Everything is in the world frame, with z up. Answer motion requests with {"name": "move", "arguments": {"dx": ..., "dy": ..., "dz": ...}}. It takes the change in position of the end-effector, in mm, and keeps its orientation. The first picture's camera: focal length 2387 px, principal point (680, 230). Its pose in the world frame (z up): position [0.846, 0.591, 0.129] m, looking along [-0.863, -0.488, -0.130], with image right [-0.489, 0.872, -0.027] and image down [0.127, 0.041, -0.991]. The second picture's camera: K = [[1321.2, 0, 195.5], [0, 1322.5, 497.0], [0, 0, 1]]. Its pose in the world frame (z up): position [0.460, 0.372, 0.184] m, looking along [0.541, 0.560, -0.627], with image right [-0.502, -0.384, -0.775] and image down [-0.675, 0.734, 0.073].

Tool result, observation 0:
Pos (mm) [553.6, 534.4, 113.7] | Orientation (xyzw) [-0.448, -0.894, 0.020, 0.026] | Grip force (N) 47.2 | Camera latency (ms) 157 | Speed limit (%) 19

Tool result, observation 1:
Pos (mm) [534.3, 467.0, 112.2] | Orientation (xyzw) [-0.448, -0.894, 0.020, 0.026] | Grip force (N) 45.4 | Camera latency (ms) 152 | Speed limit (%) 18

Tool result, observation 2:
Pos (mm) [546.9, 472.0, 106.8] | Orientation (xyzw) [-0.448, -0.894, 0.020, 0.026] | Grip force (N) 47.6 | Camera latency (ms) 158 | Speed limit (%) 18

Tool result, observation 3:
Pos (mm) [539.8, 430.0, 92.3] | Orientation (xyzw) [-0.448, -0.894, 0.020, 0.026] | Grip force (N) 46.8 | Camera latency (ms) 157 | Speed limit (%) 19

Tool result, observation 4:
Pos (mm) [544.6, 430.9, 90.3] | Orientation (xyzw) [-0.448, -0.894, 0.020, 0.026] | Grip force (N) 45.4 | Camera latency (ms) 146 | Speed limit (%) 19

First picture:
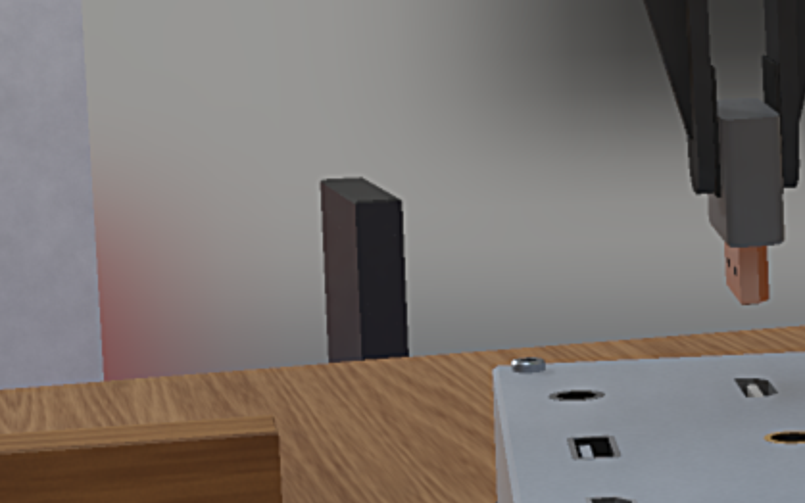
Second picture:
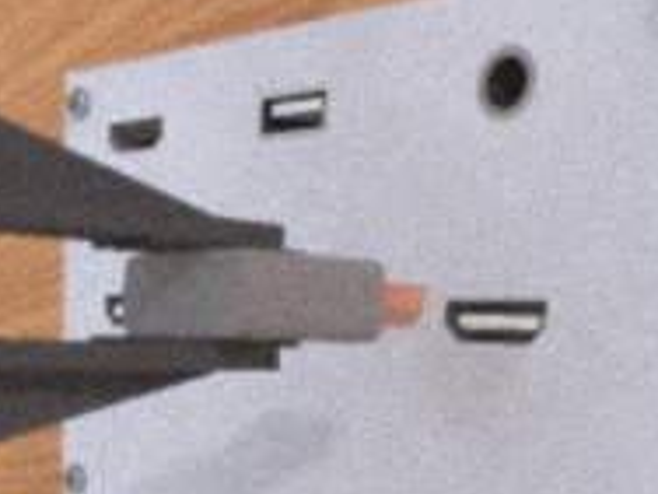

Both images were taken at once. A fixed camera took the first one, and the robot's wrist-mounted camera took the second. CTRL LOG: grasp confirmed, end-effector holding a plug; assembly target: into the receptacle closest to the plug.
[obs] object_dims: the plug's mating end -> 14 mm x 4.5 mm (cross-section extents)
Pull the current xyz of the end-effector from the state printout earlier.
[544.6, 430.9, 90.3]
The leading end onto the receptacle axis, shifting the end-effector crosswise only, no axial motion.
{"name": "move", "arguments": {"dx": -4.1, "dy": -1.2, "dz": 0.0}}
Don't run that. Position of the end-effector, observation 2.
[546.9, 472.0, 106.8]
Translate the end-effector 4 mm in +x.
{"name": "move", "arguments": {"dx": 4.0, "dy": 0.0, "dz": 0.0}}
